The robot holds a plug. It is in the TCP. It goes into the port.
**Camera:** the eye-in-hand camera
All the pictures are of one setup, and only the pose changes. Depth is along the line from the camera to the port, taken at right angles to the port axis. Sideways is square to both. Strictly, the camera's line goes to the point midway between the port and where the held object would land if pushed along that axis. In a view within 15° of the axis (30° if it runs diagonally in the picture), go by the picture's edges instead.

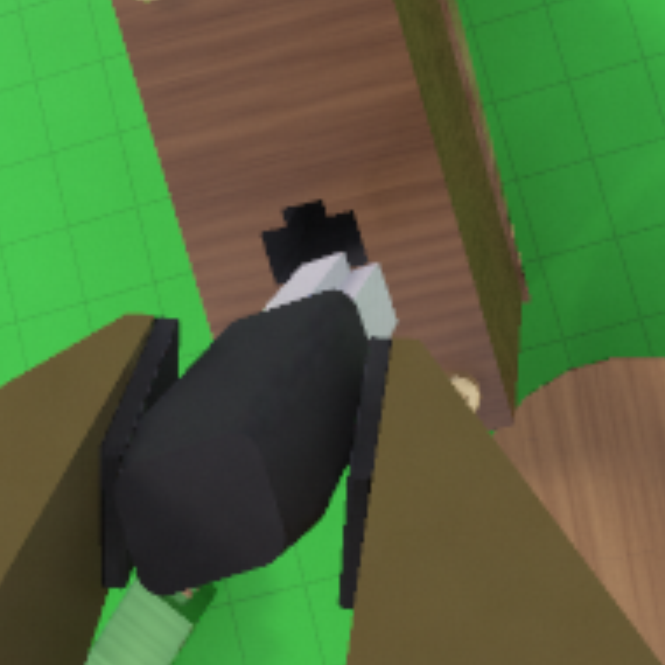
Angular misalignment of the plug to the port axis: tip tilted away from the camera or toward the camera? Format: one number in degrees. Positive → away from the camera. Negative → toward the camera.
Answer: 8
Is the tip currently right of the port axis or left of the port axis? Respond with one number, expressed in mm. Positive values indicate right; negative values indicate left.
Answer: 5.3
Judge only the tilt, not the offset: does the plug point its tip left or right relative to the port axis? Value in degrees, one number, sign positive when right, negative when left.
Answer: 6

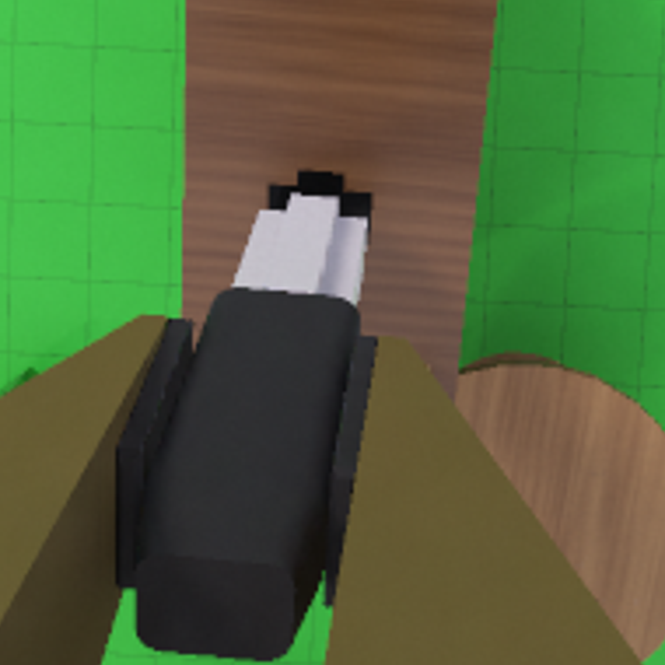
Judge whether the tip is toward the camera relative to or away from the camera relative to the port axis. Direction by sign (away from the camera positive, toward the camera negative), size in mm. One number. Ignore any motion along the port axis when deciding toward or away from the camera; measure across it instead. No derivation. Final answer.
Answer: 0.0
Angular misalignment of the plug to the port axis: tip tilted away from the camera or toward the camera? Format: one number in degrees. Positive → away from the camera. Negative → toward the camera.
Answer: 0
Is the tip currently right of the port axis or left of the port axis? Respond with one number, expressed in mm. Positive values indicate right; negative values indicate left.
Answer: 0.0
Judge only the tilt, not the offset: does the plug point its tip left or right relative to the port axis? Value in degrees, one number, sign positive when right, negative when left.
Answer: 0

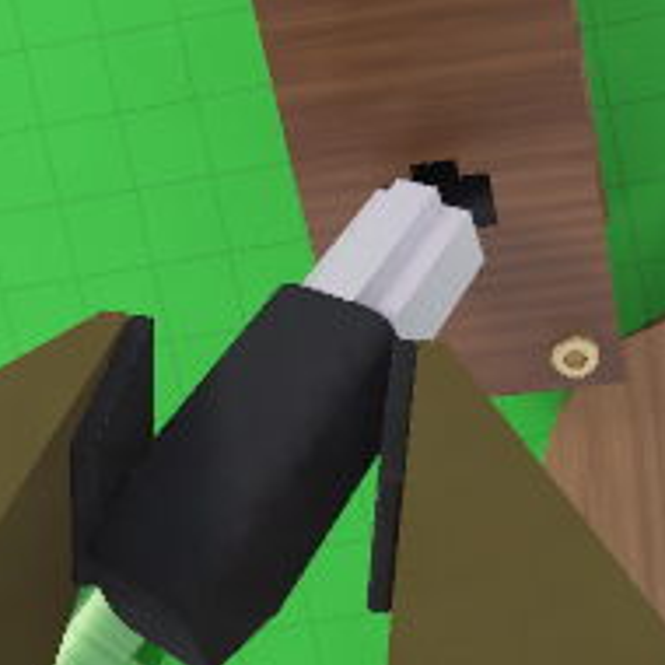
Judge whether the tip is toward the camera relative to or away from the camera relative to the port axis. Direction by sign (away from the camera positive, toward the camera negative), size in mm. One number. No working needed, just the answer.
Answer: -2.2
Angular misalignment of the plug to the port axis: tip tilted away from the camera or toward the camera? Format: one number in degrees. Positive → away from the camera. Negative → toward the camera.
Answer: -17
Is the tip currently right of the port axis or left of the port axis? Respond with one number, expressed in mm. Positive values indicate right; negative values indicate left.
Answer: -0.8
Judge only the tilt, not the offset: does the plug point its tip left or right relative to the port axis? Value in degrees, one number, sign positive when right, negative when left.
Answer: 27

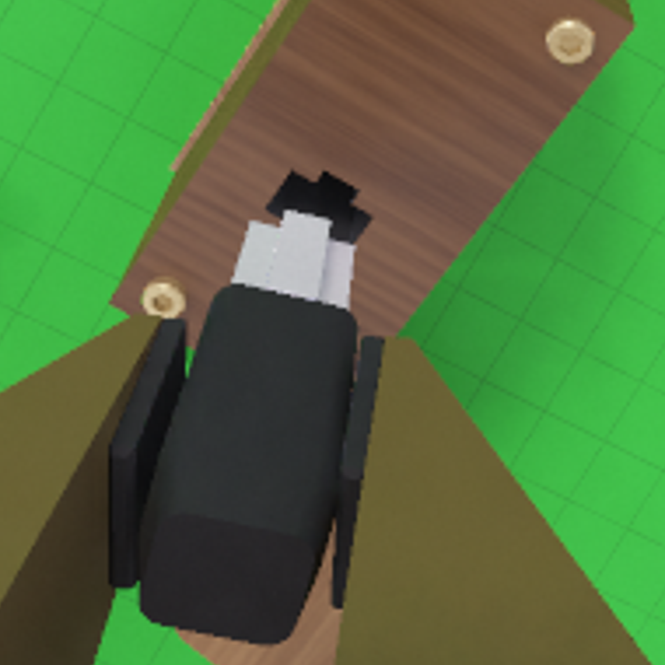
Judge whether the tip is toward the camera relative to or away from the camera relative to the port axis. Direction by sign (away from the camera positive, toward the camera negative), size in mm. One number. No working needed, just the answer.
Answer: -3.7
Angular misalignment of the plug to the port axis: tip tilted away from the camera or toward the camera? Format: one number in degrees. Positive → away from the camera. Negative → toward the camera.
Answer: 8
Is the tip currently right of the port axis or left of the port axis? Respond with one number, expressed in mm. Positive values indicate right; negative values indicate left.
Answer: -1.2
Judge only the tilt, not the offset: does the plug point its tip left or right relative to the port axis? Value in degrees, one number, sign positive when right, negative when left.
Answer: -2

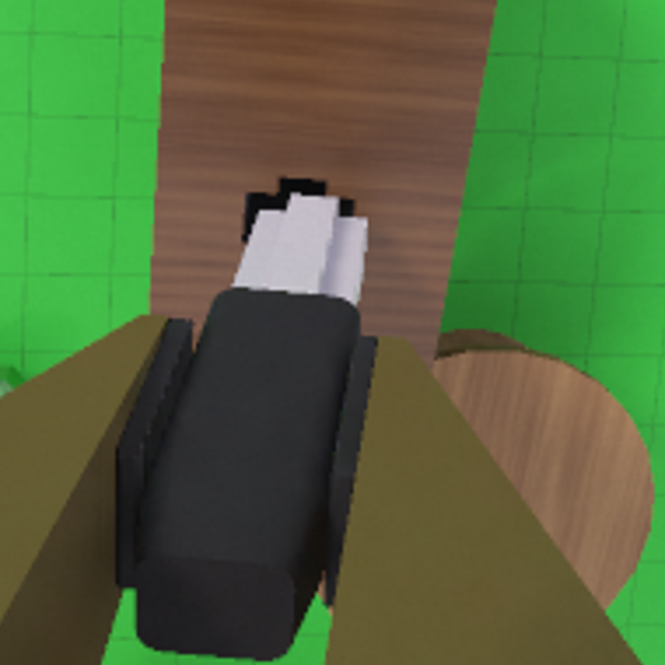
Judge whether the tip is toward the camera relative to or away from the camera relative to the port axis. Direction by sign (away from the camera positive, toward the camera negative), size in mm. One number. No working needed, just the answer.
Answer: 1.4
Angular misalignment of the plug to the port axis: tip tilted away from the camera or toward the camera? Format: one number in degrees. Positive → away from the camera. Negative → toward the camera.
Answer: 3
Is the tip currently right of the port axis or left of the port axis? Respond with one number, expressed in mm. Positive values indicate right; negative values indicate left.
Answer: 1.7
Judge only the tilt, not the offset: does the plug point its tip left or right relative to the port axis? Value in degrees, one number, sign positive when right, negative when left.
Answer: 7
